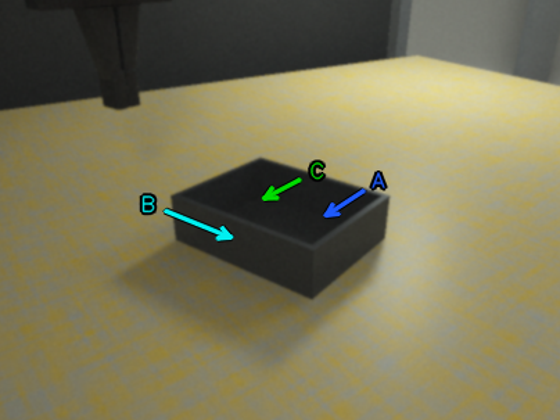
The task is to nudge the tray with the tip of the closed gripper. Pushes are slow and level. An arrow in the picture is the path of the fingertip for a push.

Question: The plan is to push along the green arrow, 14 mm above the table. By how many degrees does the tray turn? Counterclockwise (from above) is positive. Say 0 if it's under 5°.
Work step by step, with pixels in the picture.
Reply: The push goes from (299, 180) to (264, 198).
In the picture, it goes mostly left.
The center of mass is at (282, 224).
The push's line passes above the center of mass.
Pushing left, above the center of mass, turns it counterclockwise.
Answer: 19
